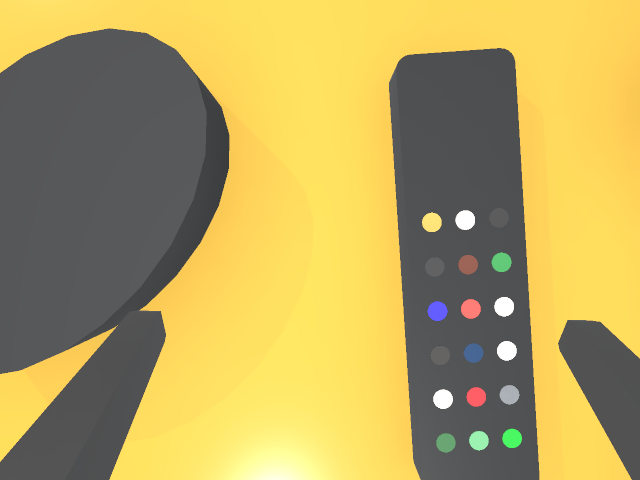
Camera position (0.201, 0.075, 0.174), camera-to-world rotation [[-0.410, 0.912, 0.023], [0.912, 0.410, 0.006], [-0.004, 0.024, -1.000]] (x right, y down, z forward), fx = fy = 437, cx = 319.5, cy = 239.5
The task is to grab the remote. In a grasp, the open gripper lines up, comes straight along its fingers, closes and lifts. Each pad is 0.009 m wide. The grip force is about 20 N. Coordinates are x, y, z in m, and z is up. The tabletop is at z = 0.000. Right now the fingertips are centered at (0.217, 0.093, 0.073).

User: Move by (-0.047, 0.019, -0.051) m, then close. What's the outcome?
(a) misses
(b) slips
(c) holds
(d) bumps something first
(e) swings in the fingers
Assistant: a

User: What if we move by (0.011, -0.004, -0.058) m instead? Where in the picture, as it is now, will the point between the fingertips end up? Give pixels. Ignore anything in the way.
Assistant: (326, 314)

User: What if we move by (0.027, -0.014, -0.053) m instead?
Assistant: (282, 345)

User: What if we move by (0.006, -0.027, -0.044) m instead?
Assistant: (270, 280)

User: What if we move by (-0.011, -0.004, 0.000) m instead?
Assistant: (365, 276)
